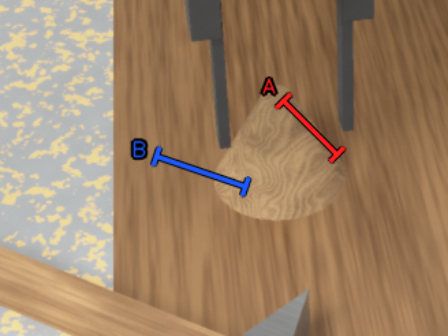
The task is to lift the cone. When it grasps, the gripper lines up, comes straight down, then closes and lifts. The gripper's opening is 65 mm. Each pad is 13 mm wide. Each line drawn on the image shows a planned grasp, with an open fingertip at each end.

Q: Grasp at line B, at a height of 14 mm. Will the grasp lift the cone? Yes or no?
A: No
